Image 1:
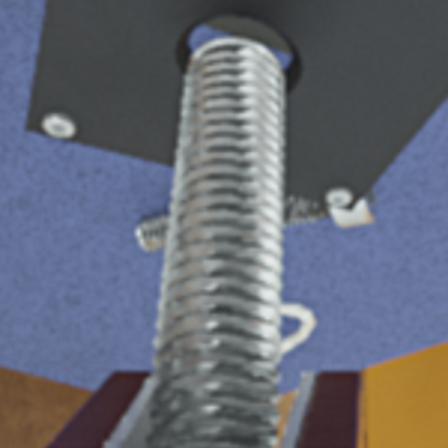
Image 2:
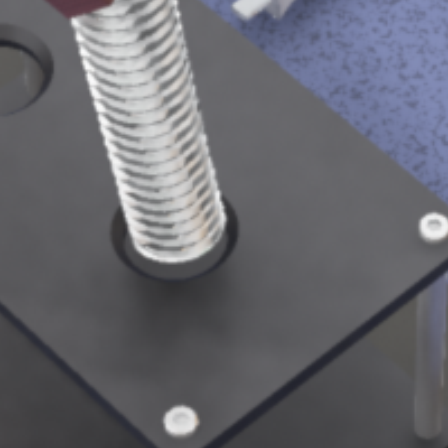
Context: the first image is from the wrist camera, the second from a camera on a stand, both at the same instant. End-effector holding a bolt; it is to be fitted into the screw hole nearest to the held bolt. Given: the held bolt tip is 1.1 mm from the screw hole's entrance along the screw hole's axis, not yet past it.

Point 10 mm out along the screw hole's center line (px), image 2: [170, 192]
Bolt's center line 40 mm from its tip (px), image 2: [134, 52]
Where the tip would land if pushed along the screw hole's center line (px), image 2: [179, 234]
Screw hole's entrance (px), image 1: [240, 63]
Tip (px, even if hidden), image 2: [178, 230]
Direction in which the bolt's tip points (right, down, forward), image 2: [0.09, 0.59, 0.80]
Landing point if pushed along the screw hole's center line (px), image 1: [237, 67]
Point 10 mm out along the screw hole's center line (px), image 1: [236, 109]

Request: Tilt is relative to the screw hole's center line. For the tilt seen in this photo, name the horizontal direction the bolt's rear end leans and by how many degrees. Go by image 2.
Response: Left, 6°

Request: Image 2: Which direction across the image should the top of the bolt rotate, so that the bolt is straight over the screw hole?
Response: Right
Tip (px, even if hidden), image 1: [236, 72]
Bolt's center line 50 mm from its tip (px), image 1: [220, 319]

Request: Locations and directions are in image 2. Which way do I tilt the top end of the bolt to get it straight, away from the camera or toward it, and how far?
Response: Toward the camera, 6 degrees

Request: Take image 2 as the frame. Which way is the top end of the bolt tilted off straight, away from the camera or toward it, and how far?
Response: Away from the camera, 6 degrees
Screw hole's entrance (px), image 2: [174, 230]

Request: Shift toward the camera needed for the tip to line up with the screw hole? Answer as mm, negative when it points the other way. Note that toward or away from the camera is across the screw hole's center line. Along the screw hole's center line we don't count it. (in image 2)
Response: -1

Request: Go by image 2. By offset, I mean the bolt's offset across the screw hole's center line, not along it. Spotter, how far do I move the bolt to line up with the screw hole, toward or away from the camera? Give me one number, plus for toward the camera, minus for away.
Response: -1 mm

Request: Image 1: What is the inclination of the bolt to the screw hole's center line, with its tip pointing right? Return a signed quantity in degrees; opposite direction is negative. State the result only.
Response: -1
